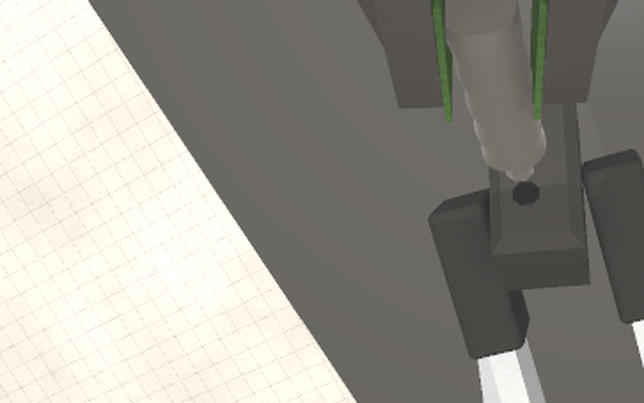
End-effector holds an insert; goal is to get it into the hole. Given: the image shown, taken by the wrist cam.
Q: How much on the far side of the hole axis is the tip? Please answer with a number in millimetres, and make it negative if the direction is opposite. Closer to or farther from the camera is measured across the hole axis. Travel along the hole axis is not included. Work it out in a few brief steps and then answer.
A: Tip at (520, 169), hole at (525, 193)
Gap along the axis ≈ 11.3 mm
Pushed straight in, it lands at (529, 208)
Its miss has a component of 15.3 px nearer to the camera
Scale that way ≈ 5.94 px/mm
Offset = 15.3 / 5.94 = 2.6 mm
Answer: -2.6
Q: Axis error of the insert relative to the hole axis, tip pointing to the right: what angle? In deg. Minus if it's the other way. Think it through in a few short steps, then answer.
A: Tip at (520, 169)
30 mm back along its center line: (483, 25)
If it were straight, that would be at (484, 25)
The difference has a component of 0.5 px to the left
At about 9.61 px/mm, that's 0.5 / 9.61 = 0.1 mm
Its rear end leans asin(0.1 / 30) = 0° that way
Answer: 0
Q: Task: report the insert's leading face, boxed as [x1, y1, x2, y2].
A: [506, 157, 533, 182]
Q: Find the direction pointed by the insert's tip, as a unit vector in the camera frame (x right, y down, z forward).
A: [0.19, 0.41, 0.89]
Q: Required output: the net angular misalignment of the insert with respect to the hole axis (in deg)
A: 0
